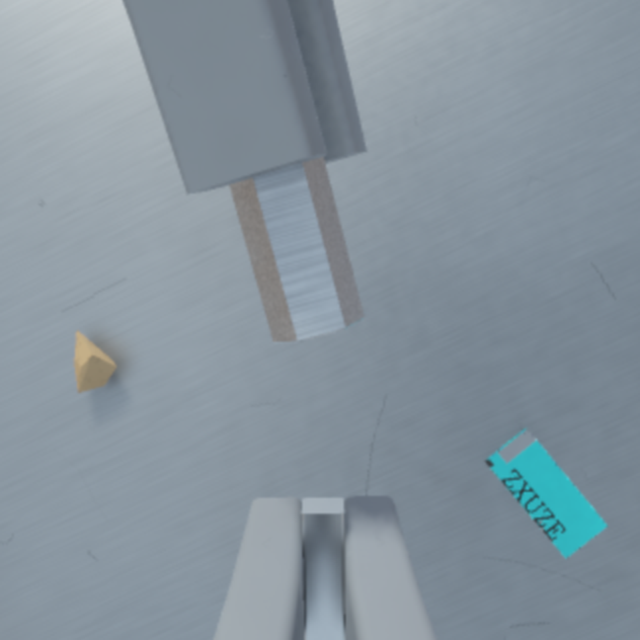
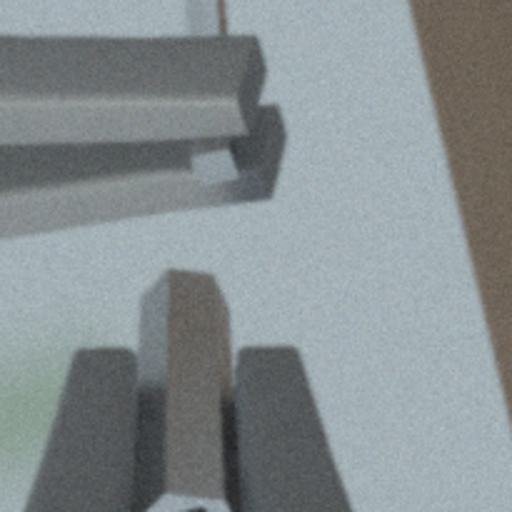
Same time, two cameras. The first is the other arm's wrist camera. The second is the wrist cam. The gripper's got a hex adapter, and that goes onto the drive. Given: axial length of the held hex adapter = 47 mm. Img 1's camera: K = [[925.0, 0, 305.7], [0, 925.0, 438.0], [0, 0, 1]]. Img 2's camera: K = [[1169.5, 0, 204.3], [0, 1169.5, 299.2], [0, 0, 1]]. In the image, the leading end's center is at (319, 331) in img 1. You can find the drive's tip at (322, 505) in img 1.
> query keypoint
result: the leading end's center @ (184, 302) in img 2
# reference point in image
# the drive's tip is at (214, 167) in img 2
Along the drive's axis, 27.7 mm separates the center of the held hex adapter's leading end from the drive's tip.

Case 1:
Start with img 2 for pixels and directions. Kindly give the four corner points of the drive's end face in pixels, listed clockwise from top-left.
(190, 158), (228, 148), (239, 177), (201, 186)
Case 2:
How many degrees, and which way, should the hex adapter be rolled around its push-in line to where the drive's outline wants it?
4° clockwise.
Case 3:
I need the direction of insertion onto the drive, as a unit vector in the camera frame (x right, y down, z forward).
[-0.03, -0.74, 0.68]
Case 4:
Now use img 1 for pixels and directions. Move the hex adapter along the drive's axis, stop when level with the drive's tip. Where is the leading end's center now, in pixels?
(322, 519)
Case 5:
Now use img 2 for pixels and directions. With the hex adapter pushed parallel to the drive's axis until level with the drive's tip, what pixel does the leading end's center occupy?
(181, 175)
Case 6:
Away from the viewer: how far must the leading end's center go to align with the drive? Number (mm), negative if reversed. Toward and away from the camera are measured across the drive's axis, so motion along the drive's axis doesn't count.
-1.3
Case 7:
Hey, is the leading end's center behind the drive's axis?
yes
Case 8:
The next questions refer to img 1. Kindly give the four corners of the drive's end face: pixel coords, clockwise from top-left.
(302, 498), (343, 497), (344, 513), (301, 513)
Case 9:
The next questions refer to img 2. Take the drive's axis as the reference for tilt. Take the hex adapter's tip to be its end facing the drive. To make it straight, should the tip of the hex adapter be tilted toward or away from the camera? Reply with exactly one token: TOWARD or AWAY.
TOWARD
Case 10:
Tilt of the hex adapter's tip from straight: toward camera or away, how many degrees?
Away, 15°
